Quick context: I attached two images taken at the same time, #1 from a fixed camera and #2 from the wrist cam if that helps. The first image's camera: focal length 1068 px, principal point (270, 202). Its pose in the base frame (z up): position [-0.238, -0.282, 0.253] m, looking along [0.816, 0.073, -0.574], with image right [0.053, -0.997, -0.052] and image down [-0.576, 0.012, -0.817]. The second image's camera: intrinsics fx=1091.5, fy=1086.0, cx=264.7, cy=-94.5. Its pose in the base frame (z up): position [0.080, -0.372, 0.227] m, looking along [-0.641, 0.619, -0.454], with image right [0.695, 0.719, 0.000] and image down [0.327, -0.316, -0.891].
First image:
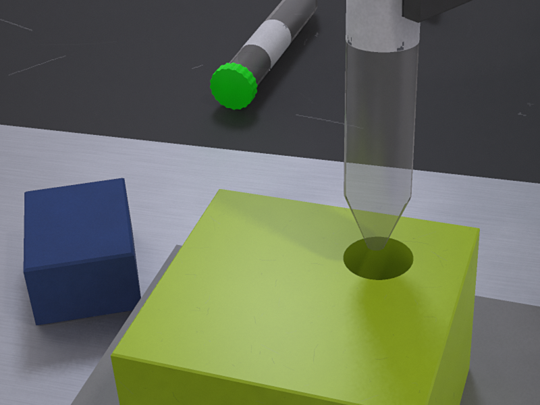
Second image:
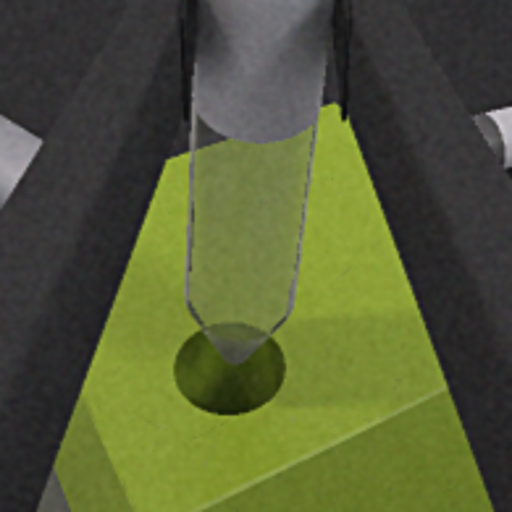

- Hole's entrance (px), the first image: (378, 257)
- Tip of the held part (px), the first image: (375, 246)
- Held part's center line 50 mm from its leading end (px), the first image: (381, 67)
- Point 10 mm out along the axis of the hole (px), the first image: (378, 227)
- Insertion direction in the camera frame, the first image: [0.05, 0.82, 0.57]
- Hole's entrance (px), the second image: (229, 366)
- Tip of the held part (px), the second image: (234, 352)
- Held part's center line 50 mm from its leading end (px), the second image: (253, 133)
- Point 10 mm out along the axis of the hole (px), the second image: (228, 323)
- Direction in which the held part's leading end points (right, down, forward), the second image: [-0.07, 0.83, 0.55]
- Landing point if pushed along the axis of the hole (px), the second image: (235, 366)
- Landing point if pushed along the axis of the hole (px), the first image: (375, 256)

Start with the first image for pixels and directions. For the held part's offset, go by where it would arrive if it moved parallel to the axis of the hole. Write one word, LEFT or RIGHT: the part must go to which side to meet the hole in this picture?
RIGHT

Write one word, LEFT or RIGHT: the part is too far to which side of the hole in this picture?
LEFT

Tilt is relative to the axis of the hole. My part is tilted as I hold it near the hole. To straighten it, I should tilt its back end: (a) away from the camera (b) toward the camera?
b

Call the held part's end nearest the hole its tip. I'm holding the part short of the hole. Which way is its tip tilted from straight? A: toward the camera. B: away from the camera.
A

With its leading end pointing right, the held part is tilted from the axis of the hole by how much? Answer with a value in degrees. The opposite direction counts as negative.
-1

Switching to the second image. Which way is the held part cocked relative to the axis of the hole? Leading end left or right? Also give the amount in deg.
Left, 4 degrees
